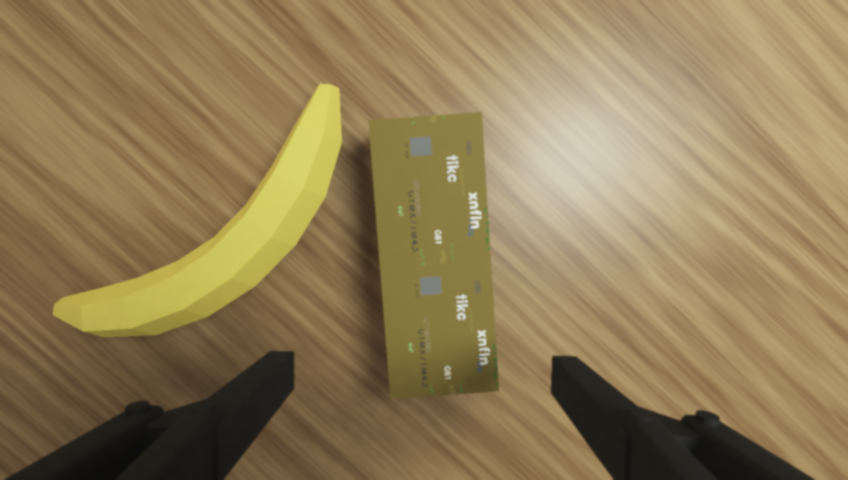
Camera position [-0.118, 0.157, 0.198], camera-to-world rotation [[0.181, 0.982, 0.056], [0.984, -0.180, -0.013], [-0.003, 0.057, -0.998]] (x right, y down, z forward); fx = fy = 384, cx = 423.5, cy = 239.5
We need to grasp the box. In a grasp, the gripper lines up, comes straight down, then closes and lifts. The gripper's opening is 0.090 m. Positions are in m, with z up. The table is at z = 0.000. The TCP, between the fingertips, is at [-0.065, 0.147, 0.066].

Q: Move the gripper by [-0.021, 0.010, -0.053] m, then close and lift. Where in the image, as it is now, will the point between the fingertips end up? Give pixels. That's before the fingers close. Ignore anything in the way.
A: [436, 283]

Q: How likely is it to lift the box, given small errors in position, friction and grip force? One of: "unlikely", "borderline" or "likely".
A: likely

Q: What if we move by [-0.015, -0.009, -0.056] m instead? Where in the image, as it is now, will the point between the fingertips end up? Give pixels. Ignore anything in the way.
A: [399, 301]
